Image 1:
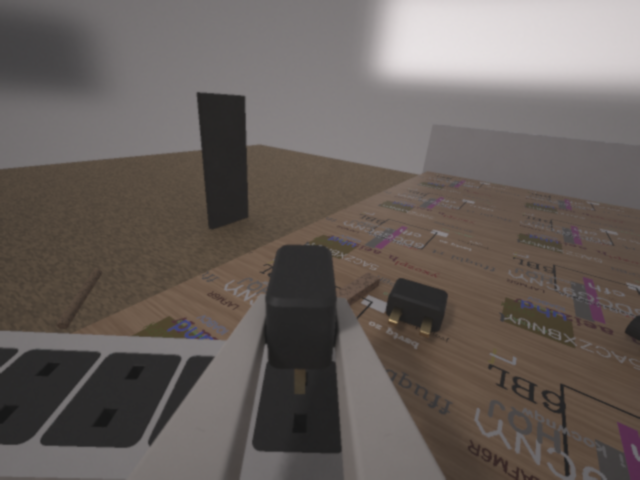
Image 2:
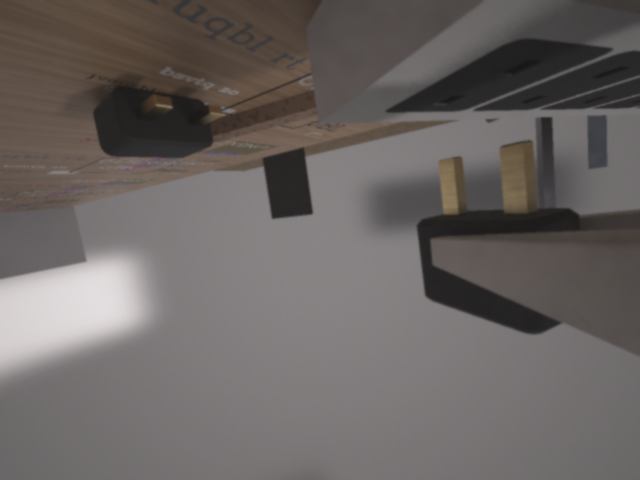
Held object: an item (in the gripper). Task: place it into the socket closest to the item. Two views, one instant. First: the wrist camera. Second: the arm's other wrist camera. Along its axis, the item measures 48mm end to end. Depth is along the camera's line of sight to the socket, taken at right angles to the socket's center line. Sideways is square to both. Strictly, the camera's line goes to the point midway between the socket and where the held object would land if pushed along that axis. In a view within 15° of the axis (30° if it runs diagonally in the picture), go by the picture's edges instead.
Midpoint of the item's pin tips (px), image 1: [301, 365]
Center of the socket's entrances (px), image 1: [301, 398]
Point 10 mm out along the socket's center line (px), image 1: [302, 382]
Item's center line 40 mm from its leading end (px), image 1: [302, 286]
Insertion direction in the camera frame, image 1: [-0.07, 0.91, 0.42]
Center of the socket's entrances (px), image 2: [480, 86]
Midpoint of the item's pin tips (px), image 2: [479, 151]
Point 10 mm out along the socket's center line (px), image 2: [483, 123]
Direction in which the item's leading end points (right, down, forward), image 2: [-0.16, -0.98, -0.14]
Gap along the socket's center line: 17.3 mm
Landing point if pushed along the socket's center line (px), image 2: [474, 90]
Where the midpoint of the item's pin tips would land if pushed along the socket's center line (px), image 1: [299, 393]
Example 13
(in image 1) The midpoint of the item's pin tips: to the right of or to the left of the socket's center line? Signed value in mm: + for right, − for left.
-0.9
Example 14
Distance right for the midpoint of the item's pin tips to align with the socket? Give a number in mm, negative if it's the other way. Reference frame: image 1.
0.9
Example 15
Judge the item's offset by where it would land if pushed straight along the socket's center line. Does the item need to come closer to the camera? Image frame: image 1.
Yes.
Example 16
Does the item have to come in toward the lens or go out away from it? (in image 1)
in
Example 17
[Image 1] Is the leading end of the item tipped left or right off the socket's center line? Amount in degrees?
Right, 2°
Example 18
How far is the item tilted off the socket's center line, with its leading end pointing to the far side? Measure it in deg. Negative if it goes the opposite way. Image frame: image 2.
-1
